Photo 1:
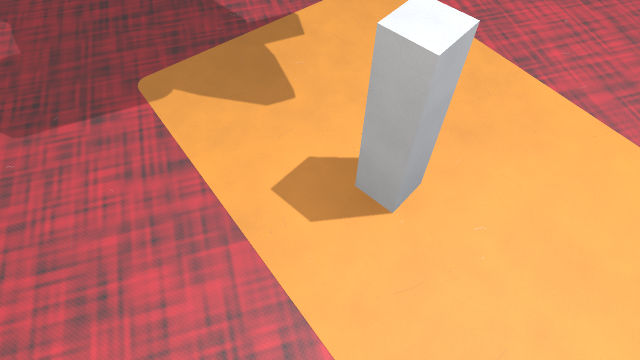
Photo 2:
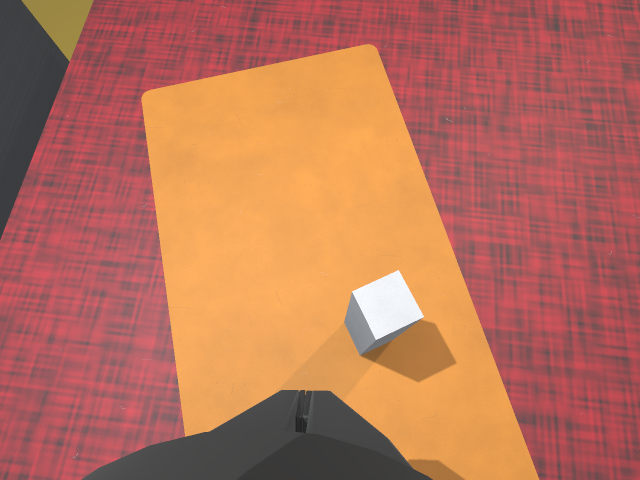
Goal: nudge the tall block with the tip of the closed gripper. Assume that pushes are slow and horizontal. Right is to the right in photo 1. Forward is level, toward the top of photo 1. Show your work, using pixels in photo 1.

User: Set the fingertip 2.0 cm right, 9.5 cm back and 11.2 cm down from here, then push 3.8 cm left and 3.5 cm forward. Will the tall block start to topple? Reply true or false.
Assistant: Center of mass: (403, 121)
Path: (519, 168) to (410, 103)
The push is 7.0 cm up, and the edge of the base is 1.4 cm past the center of mass.
Tipping takes table friction over about 0.2, and most tables have more.
Answer: true
